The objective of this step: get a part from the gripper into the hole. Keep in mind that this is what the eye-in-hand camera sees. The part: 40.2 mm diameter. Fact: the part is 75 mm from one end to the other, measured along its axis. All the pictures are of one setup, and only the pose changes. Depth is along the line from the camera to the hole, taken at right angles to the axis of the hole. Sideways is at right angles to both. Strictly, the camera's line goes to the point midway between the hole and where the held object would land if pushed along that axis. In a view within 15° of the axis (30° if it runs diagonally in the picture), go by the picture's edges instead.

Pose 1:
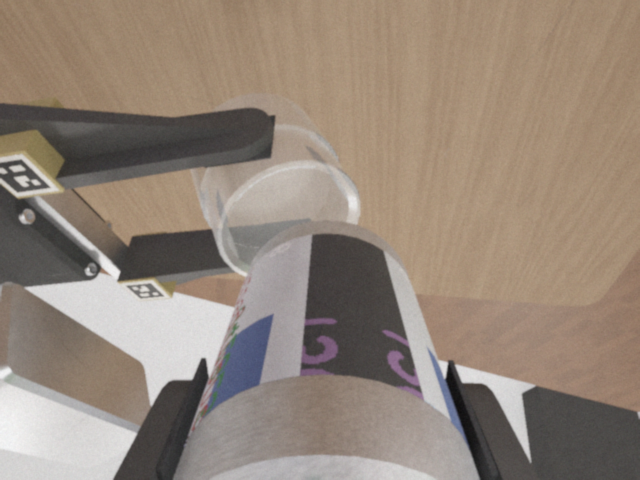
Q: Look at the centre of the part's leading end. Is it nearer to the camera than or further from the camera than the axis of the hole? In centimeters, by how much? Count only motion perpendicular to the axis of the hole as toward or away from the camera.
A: 0.83 cm nearer
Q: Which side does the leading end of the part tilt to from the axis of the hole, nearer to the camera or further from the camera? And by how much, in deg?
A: 24.9° further
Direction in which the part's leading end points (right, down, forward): [0.02, -0.41, 0.91]
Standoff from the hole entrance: 3.49 cm

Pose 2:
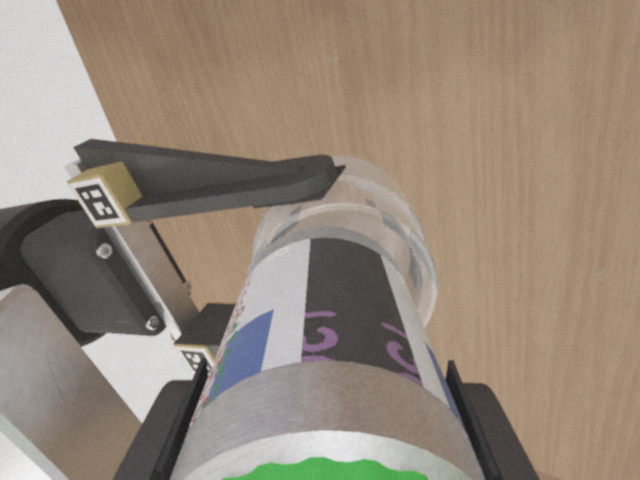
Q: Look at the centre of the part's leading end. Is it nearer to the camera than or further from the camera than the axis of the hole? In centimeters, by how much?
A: 0.05 cm further
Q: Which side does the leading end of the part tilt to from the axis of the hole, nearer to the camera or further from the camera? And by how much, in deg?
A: 2.0° further
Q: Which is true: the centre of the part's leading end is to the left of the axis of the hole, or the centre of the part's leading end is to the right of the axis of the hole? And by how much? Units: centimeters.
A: 0.43 cm left
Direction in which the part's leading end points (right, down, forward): [0.00, -0.36, 0.93]
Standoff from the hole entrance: 0.08 cm

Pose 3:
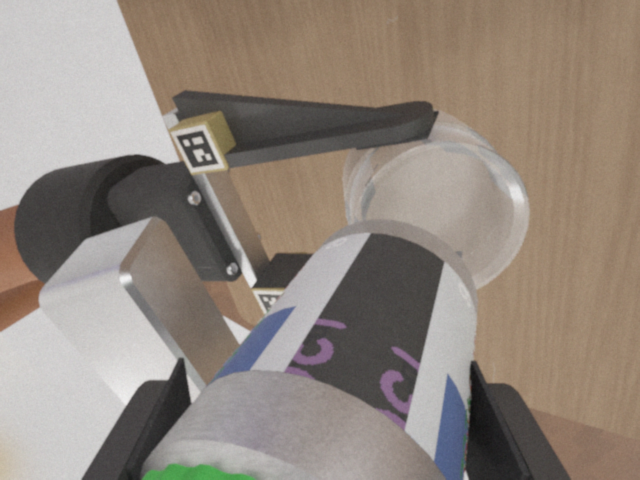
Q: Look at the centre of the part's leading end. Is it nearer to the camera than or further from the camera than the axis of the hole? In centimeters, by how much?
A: 0.07 cm further
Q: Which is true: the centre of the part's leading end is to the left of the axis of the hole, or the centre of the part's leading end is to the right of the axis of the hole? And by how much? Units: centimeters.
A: 1.80 cm left
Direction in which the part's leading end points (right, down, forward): [0.36, -0.42, 0.83]
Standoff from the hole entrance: 2.02 cm

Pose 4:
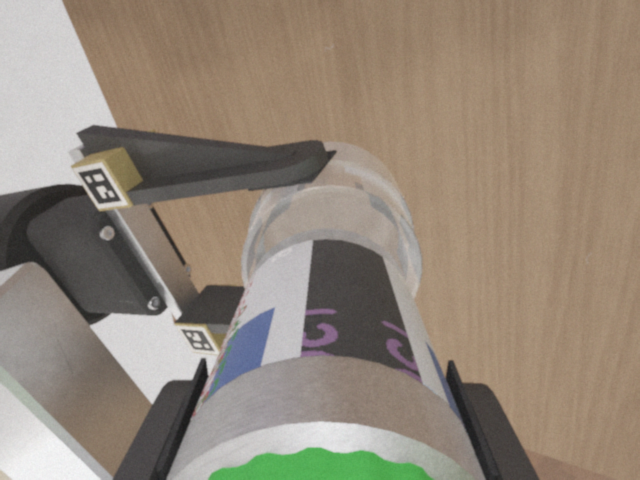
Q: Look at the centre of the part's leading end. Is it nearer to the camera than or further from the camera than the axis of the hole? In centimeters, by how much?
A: 0.34 cm further
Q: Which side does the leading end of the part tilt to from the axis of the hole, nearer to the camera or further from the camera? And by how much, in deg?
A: 4.7° further
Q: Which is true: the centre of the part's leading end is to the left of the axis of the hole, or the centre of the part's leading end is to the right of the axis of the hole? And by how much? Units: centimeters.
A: 0.11 cm left
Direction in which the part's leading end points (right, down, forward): [0.02, -0.34, 0.94]
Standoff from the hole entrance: 0.85 cm

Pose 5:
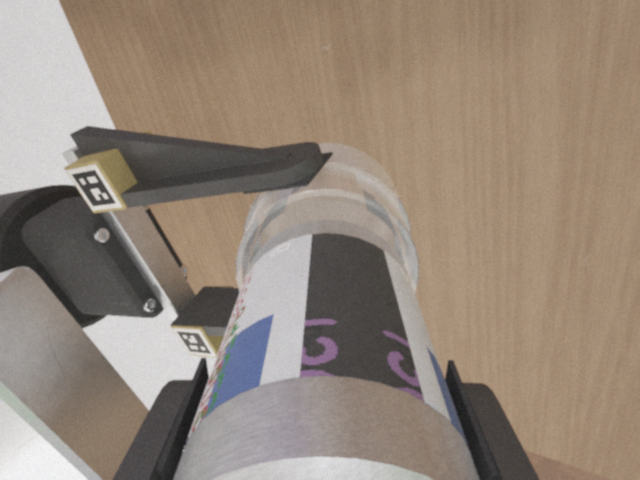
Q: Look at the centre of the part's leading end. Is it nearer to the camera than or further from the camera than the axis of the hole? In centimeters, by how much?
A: 0.00 cm
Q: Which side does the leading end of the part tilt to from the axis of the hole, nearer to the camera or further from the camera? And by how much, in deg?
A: 0.0°
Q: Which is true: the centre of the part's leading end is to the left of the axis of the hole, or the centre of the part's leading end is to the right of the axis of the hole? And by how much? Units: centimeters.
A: 0.00 cm
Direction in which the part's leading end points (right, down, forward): [0.02, -0.42, 0.91]
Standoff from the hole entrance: 0.69 cm

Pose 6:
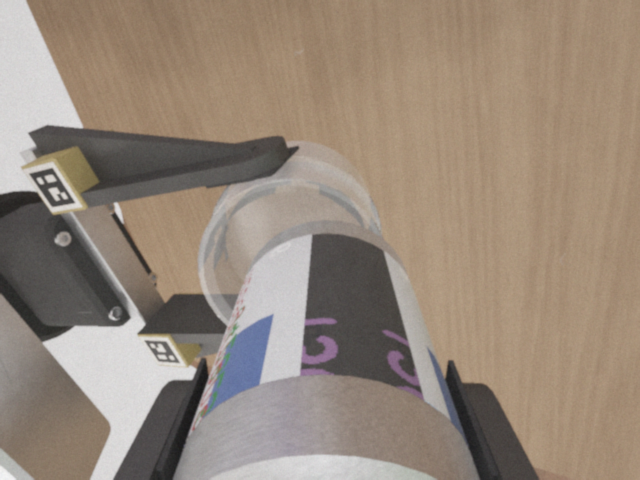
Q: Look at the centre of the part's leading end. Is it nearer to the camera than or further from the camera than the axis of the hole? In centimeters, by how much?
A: 0.34 cm further
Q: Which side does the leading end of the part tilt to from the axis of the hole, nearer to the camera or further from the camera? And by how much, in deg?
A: 2.2° nearer
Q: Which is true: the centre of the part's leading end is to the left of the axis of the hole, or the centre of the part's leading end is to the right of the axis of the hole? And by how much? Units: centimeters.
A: 0.84 cm right
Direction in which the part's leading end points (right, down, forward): [0.02, -0.41, 0.91]
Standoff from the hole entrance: 0.39 cm

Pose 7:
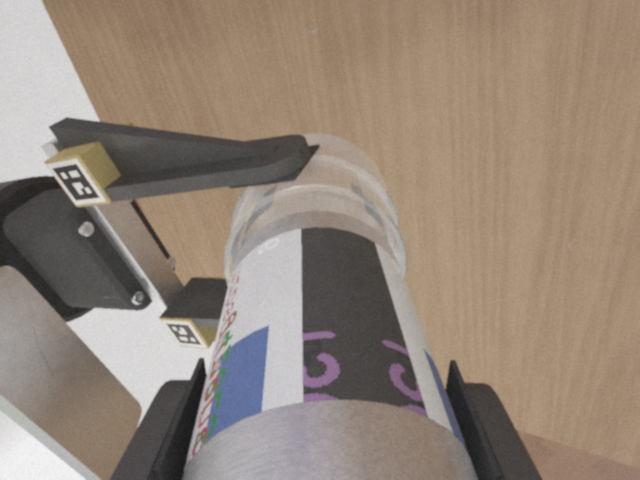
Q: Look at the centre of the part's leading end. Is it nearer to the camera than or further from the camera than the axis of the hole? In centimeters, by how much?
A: 0.24 cm nearer
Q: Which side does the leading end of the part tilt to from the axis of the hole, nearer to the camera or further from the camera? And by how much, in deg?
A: 3.1° nearer
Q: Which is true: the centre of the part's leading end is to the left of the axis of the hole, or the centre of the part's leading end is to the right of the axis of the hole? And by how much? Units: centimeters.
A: 0.01 cm right
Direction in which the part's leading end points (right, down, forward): [-0.05, -0.50, 0.86]
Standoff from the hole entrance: 0.80 cm

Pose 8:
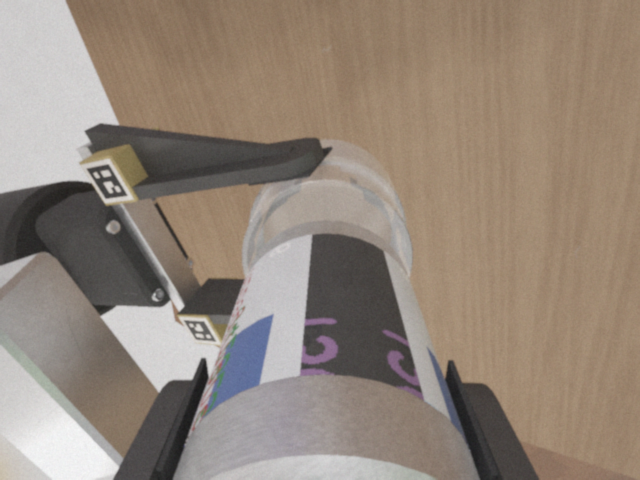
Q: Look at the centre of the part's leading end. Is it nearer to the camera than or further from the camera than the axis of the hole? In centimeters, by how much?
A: 0.00 cm
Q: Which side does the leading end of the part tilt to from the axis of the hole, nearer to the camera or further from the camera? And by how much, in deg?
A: 0.0°
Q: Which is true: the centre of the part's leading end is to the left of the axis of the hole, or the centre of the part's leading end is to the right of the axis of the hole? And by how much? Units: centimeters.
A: 0.00 cm
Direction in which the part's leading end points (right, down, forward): [0.02, -0.41, 0.91]
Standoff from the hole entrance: 1.54 cm
